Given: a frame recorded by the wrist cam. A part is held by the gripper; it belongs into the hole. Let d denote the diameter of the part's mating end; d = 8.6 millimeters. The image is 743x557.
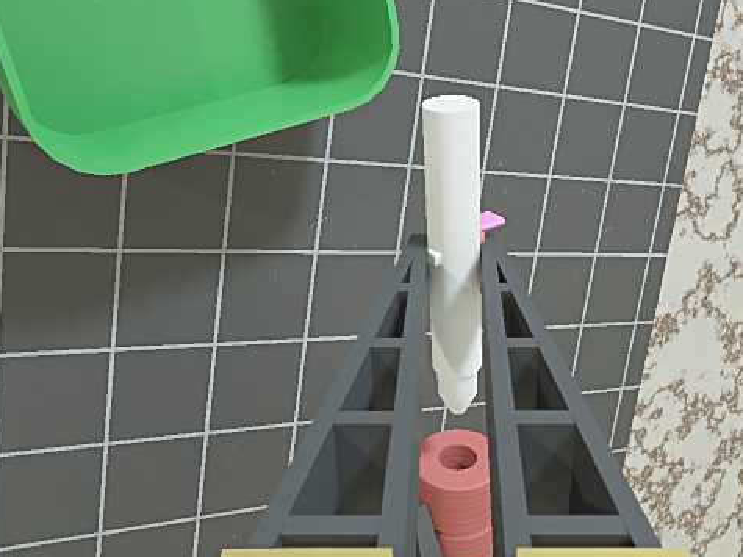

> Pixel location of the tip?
[457, 409]
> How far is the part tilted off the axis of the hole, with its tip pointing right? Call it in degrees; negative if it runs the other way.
1
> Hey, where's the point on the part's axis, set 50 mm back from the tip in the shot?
[453, 201]
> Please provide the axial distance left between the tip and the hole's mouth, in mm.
15 mm
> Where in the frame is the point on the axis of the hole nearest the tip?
[457, 404]
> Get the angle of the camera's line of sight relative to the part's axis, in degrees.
53°
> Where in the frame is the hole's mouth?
[457, 457]
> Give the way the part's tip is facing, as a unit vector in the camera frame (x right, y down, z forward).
[0.02, 0.90, 0.44]
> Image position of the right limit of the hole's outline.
[477, 457]
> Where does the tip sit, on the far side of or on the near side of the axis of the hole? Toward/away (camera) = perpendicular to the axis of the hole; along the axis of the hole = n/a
Near side
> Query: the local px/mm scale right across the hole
4.3
